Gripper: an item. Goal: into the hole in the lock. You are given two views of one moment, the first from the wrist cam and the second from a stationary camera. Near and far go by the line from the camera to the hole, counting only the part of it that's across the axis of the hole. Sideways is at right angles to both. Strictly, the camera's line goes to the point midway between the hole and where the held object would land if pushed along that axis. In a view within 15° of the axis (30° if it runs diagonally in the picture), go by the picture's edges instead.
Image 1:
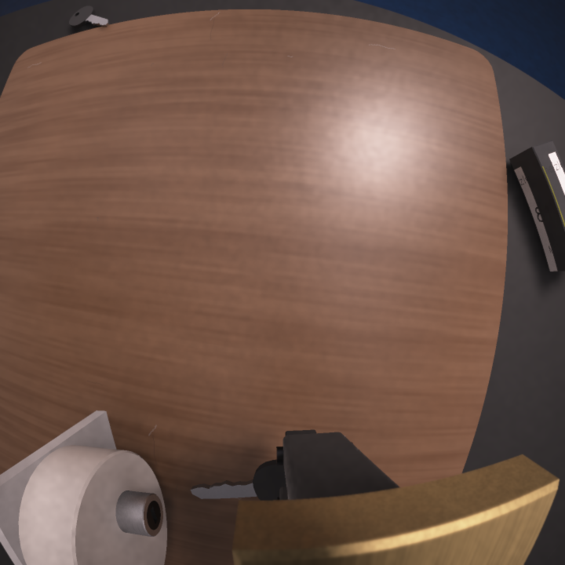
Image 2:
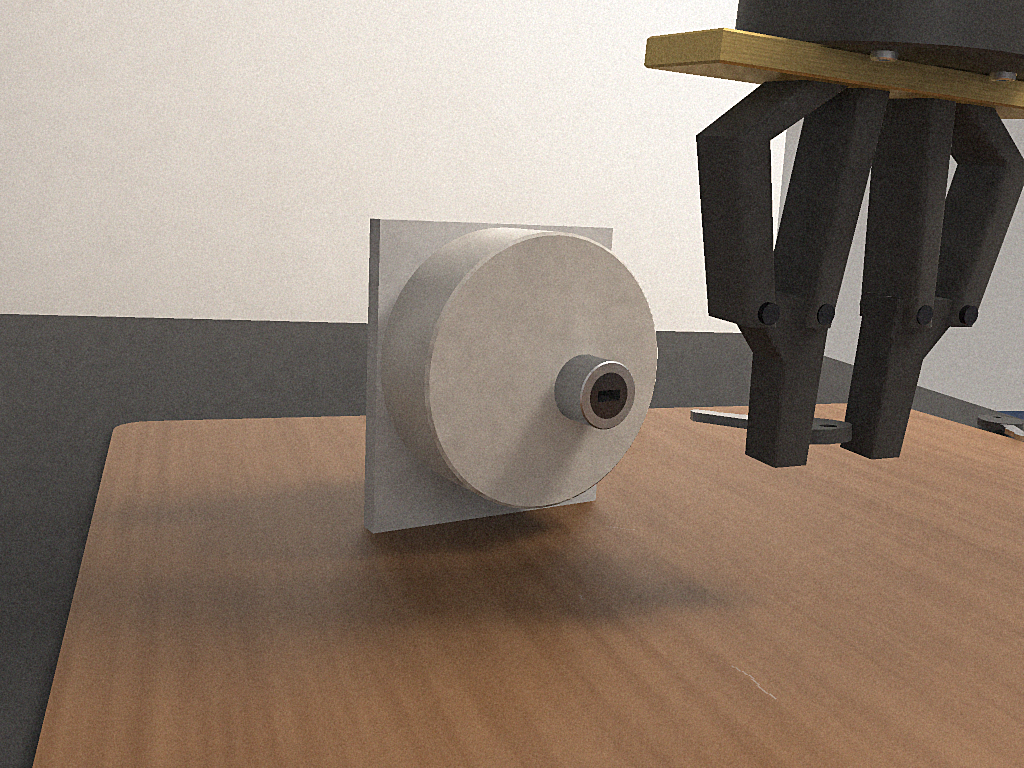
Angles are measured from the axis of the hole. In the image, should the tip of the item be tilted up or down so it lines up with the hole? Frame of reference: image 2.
up
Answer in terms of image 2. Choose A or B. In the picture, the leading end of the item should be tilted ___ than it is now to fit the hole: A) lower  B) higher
B
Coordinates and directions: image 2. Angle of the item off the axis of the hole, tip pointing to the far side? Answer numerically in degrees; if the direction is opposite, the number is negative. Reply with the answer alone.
-5
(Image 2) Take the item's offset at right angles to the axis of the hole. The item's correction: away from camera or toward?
Toward the camera.
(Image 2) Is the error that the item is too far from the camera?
Yes
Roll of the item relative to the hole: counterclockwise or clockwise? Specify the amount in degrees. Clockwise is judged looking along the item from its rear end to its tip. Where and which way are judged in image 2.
0 degrees
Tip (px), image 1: [192, 490]
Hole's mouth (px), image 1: [153, 515]
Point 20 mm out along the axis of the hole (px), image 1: [200, 519]
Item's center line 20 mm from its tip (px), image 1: [242, 488]
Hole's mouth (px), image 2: [608, 395]
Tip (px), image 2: [692, 414]
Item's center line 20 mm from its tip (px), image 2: [755, 423]
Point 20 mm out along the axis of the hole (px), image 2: [657, 410]
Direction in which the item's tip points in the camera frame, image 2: [-0.63, -0.08, 0.77]
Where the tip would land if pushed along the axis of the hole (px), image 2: [646, 400]
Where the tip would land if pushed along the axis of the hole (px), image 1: [147, 487]
